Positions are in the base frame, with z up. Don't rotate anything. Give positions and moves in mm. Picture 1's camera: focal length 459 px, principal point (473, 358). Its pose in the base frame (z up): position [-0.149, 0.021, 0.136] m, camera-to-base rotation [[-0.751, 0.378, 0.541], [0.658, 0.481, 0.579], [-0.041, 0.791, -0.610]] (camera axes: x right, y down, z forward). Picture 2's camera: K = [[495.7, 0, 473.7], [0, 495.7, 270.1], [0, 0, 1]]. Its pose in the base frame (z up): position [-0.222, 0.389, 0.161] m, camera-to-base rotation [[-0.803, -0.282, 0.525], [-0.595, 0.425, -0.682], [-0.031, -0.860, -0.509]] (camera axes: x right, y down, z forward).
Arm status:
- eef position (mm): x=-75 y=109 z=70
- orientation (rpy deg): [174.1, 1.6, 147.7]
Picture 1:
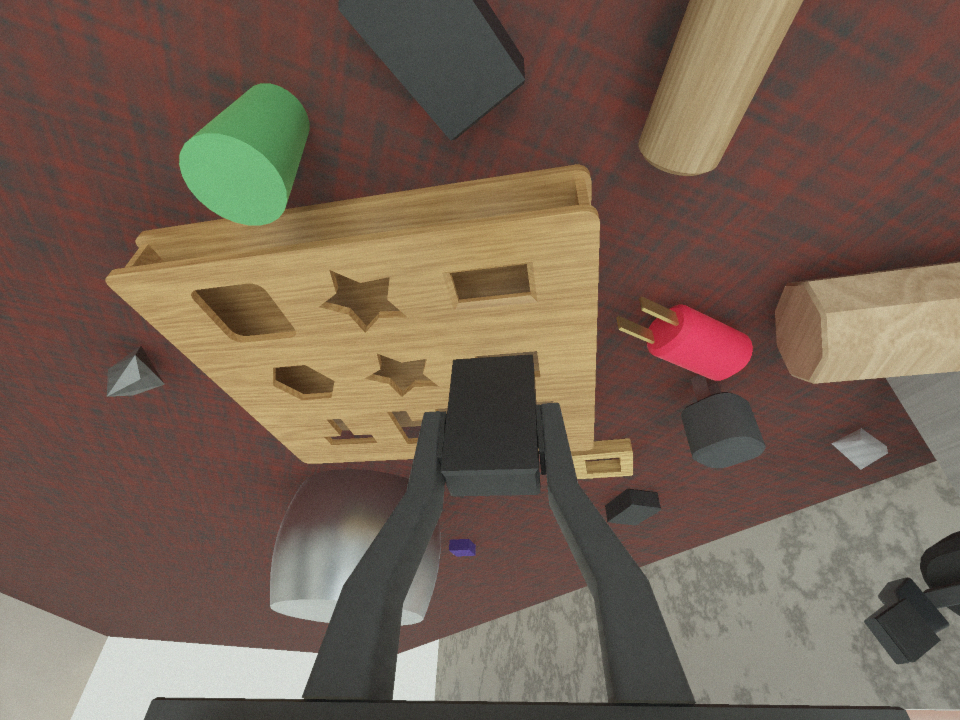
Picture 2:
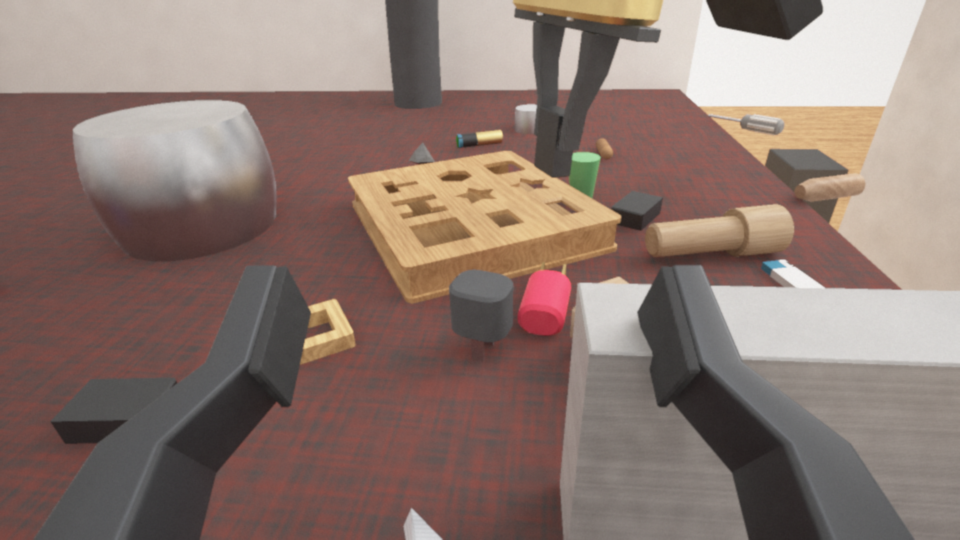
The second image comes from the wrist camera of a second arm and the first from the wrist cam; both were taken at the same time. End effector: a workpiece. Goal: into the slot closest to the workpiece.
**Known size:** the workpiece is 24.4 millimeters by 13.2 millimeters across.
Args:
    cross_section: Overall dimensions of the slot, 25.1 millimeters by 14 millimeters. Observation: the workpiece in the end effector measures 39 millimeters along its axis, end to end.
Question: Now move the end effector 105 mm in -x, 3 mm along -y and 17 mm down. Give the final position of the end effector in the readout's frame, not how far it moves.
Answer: x=-180 y=106 z=53
